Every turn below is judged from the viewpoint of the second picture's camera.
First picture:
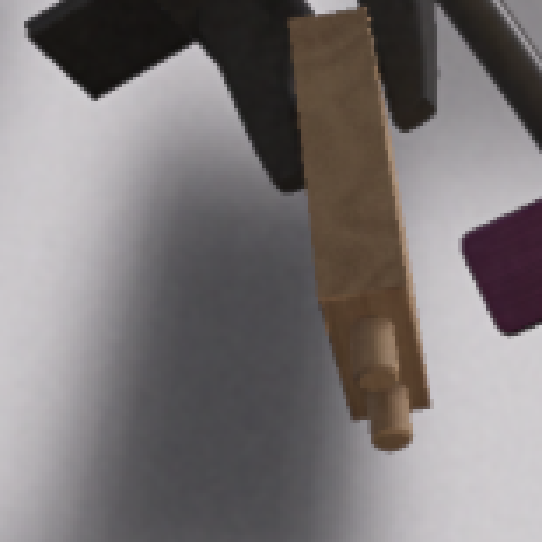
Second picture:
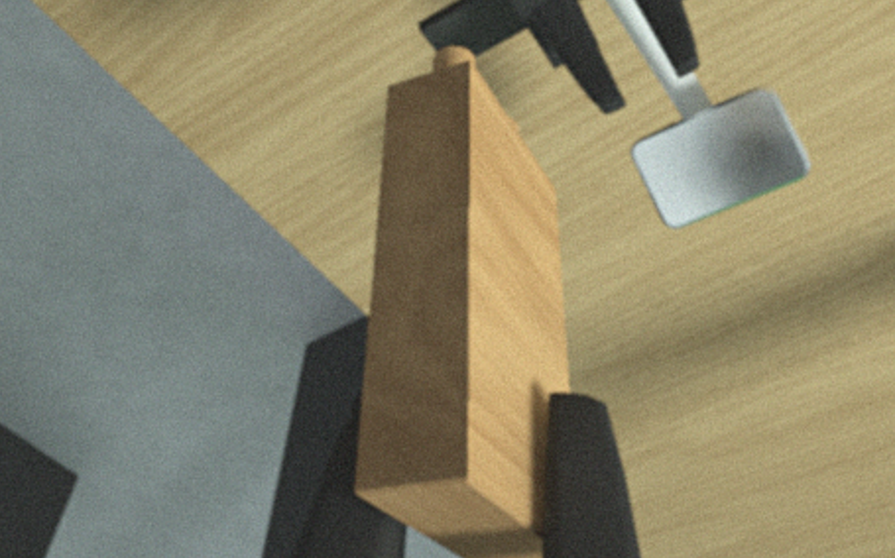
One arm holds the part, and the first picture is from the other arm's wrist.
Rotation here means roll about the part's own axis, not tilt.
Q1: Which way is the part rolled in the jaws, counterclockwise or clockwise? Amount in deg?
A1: counterclockwise, 22 degrees
